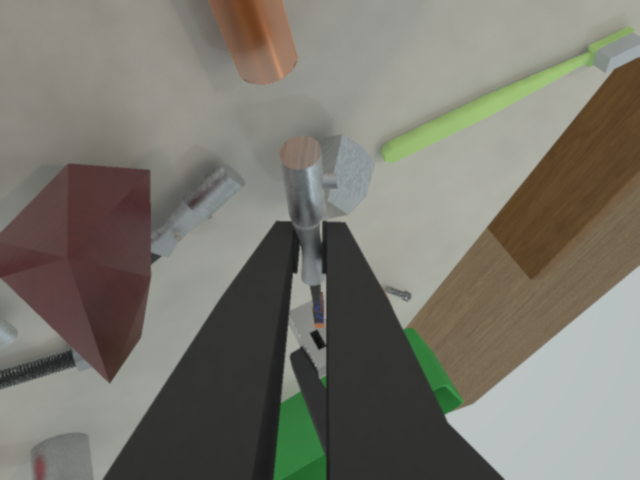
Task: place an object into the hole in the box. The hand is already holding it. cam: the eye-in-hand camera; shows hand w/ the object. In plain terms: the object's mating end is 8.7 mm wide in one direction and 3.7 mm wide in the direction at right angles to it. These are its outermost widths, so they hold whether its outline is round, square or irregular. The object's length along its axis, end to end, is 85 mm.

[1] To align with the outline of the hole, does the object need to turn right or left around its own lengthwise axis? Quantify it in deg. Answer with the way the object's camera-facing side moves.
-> right, 29°
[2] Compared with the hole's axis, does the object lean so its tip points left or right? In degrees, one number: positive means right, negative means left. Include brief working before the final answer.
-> Tip at [319, 319]
50 mm back along its center line: [310, 238]
If it were straight, that would be at [322, 256]
The difference has a component of 12.3 px left
At about 3.17 px/mm, that's 12.3 / 3.17 = 3.9 mm
Its rear end leans asin(3.9 / 50) = 4° that way, so its tip points right
So: 4
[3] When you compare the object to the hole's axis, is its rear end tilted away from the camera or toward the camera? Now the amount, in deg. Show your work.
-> Tip at [319, 319]
50 mm back along its center line: [310, 238]
If it were straight, that would be at [322, 256]
The difference has a component of 19.0 px away from the camera
At about 2.72 px/mm, that's 19.0 / 2.72 = 7.0 mm
Its rear end leans asin(7.0 / 50) = 8° that way, so its tip points toward the camera
So: away, 8°
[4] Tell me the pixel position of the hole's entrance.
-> [318, 339]
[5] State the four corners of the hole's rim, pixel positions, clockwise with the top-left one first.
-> [309, 333], [317, 329], [326, 346], [318, 350]
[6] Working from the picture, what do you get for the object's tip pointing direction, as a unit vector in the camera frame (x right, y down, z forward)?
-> [0.06, 0.64, 0.76]
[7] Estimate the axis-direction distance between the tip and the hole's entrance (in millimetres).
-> 24.0 mm
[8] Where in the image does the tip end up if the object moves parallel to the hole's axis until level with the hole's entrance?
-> [319, 339]
